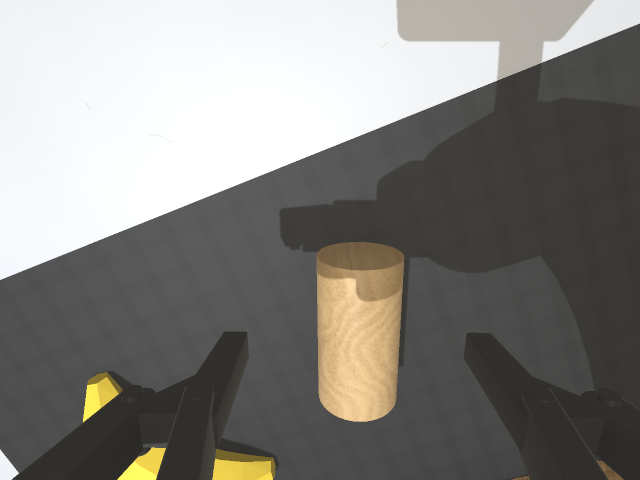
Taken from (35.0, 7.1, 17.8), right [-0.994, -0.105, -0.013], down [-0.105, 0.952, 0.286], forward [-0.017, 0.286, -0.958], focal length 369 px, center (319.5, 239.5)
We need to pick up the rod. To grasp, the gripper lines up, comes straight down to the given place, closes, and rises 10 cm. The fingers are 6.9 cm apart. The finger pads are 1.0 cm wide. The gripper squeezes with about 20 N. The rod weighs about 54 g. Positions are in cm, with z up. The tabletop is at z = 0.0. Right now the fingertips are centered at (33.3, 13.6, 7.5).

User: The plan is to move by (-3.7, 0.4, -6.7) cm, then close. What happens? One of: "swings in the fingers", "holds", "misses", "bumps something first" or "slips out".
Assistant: bumps something first

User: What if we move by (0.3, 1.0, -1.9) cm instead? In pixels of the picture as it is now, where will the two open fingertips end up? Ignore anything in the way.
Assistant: (248, 339) and (432, 340)

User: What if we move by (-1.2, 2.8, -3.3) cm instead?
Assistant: (289, 362) and (450, 363)
